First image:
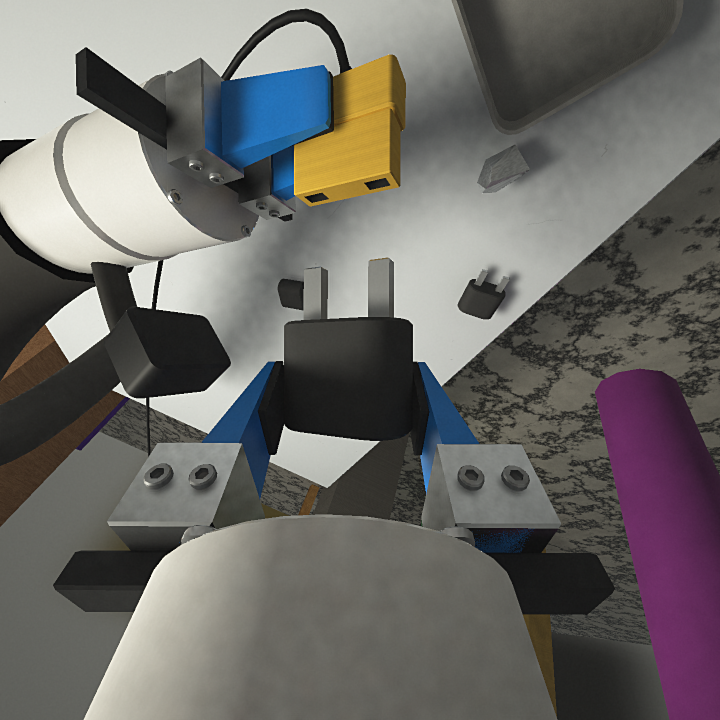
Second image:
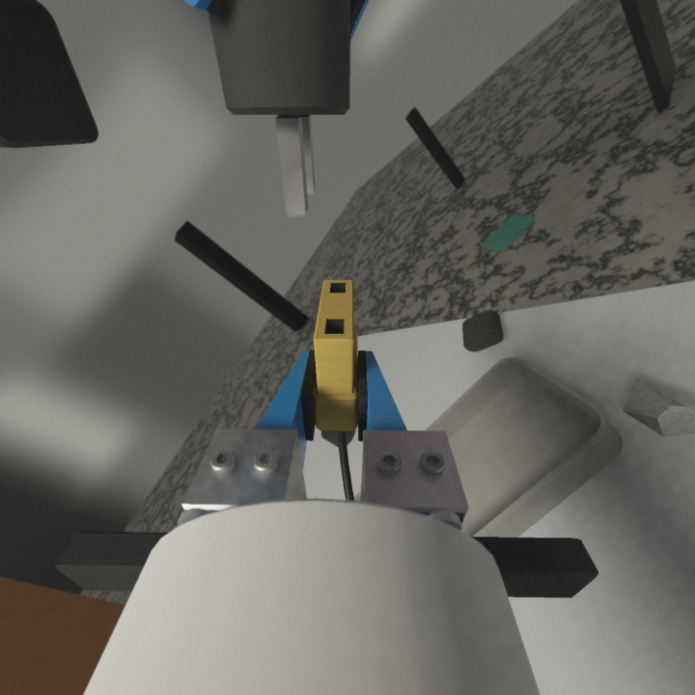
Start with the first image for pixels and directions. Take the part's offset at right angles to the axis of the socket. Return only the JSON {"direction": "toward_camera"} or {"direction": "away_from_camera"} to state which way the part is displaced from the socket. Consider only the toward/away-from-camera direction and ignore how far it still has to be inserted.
{"direction": "toward_camera"}
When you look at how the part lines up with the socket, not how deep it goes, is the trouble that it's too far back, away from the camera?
No
